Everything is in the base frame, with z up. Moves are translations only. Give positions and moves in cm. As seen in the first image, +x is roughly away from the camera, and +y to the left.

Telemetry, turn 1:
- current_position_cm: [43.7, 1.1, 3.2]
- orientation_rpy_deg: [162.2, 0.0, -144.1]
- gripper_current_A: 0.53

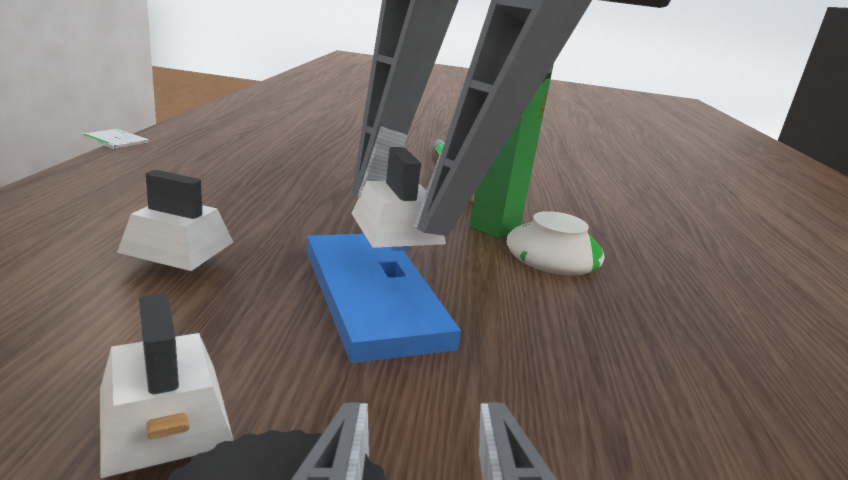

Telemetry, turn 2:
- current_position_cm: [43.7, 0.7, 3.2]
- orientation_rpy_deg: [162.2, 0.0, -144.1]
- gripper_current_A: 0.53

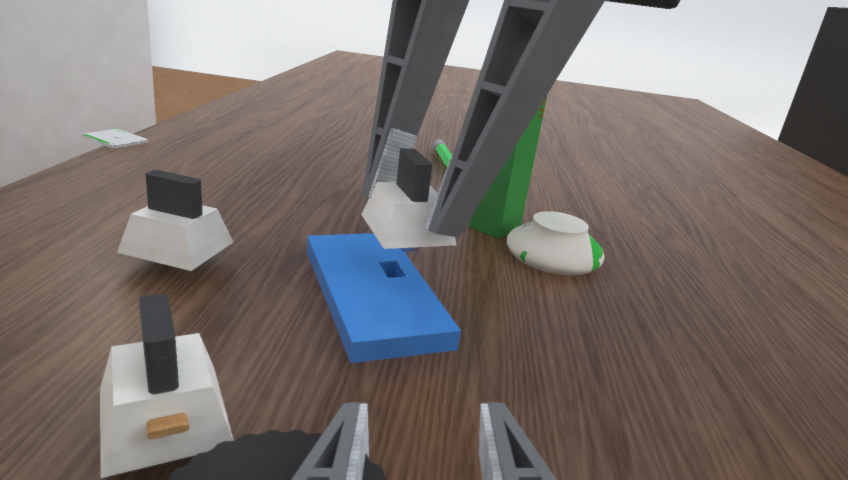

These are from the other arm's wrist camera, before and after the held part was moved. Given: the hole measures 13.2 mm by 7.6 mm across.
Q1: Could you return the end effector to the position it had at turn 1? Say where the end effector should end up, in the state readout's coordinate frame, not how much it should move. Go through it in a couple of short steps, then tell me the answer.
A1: Now at [43.7, 0.7, 3.2]
Move by [0.0, 0.4, 0.0]
x: 43.7 + 0.0 = 43.7
y: 0.7 + 0.4 = 1.1
z: 3.2 + 0.0 = 3.2
Answer: [43.7, 1.1, 3.2]
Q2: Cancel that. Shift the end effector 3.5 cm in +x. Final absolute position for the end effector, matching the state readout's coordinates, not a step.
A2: [47.2, 0.7, 3.2]
